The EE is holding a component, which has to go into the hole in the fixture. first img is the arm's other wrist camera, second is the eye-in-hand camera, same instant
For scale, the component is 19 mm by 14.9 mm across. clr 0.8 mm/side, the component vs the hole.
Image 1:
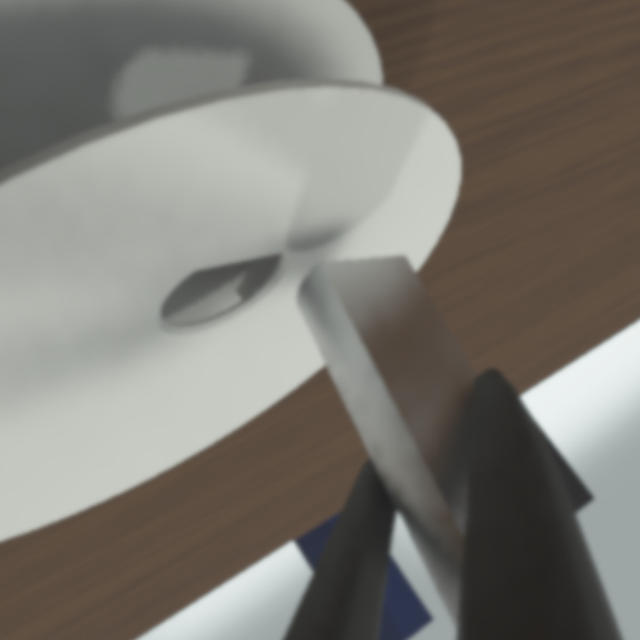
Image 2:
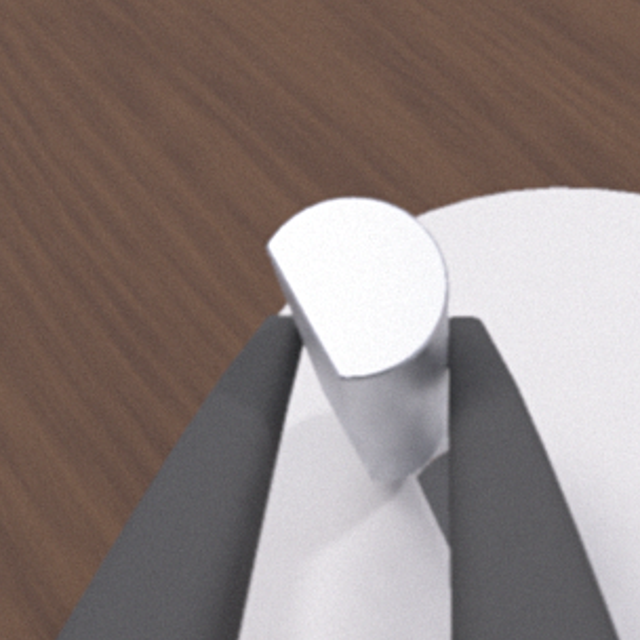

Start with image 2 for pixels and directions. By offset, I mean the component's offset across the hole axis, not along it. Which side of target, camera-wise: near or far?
Far.
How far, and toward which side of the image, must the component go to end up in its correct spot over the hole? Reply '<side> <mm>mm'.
right 12mm
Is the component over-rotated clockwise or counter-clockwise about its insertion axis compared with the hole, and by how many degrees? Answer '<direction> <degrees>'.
counter-clockwise 7
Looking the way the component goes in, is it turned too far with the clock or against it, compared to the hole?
Against it
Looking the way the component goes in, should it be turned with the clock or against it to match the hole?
With it
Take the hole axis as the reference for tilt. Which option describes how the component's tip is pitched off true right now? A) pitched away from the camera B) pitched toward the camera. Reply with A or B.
A
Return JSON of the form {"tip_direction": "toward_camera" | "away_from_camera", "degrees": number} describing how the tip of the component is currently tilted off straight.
{"tip_direction": "away_from_camera", "degrees": 13}
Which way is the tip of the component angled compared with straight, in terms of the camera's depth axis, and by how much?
Away from the camera, 13°
